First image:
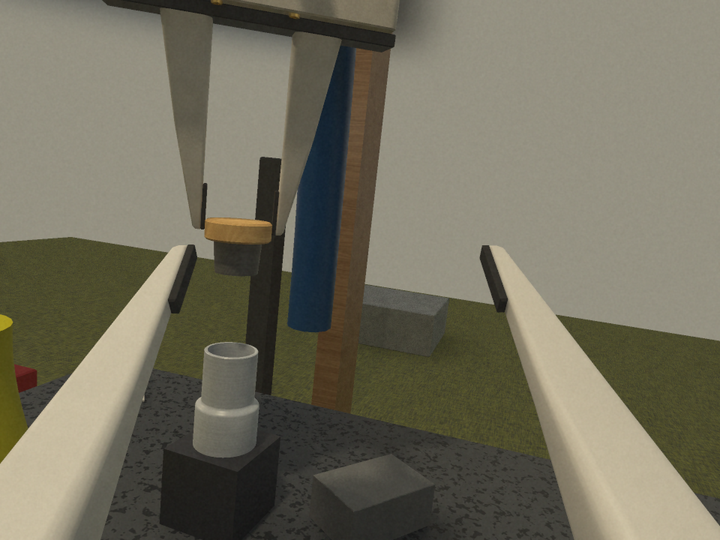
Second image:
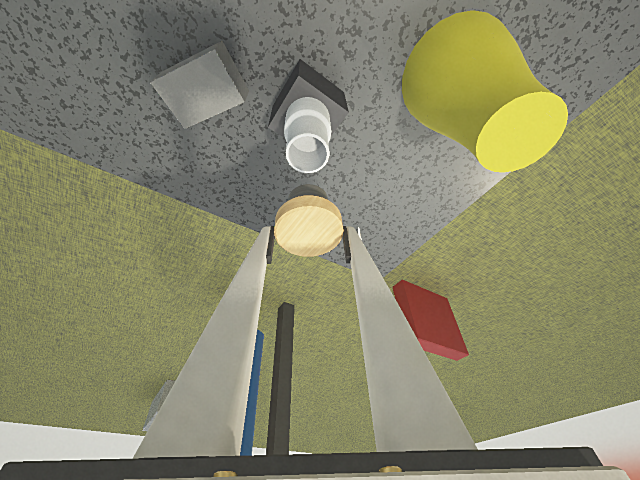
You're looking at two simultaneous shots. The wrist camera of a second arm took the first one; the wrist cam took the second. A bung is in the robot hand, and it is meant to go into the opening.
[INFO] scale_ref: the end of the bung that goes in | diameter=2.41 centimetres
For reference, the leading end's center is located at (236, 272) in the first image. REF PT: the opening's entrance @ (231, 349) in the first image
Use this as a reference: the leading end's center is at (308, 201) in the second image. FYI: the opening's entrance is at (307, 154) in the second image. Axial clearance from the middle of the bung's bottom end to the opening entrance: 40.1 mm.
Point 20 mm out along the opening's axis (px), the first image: (234, 312)
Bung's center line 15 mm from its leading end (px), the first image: (237, 243)
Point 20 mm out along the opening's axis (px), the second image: (307, 171)
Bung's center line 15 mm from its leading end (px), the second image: (308, 218)
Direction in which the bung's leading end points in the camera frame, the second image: [-0.04, -0.70, 0.71]
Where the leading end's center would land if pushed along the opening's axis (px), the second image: (308, 162)
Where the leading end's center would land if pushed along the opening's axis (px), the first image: (230, 346)
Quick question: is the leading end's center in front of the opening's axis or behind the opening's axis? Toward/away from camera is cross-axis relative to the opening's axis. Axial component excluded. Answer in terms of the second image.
Behind
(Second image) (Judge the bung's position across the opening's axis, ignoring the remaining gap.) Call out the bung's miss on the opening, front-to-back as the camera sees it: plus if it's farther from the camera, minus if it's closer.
+6 mm
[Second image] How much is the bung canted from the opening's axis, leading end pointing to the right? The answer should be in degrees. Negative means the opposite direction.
-1
